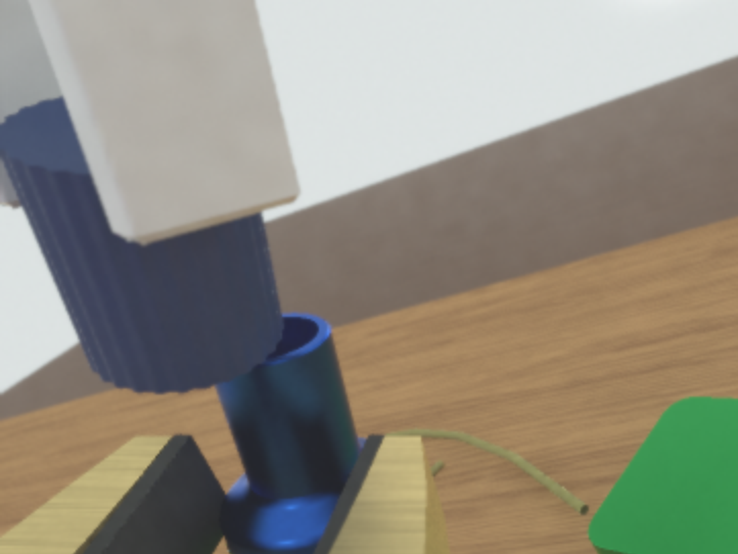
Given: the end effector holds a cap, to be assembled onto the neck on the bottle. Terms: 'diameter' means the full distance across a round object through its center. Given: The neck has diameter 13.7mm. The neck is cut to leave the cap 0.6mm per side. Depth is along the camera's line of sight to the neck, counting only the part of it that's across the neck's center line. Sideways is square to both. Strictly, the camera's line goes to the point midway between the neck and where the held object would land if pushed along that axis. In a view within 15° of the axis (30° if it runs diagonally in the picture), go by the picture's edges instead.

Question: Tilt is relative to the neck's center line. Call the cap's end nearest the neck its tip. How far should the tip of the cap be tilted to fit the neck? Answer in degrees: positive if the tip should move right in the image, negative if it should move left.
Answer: +2.6°

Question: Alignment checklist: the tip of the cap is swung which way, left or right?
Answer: left

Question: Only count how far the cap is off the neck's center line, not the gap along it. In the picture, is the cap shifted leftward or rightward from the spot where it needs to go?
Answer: It's shifted leftward.

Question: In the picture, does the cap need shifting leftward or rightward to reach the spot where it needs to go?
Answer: It needs shifting rightward.

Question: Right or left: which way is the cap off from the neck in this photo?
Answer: It's off to the left.

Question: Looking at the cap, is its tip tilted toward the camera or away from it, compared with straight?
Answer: away

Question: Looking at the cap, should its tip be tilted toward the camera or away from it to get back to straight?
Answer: toward
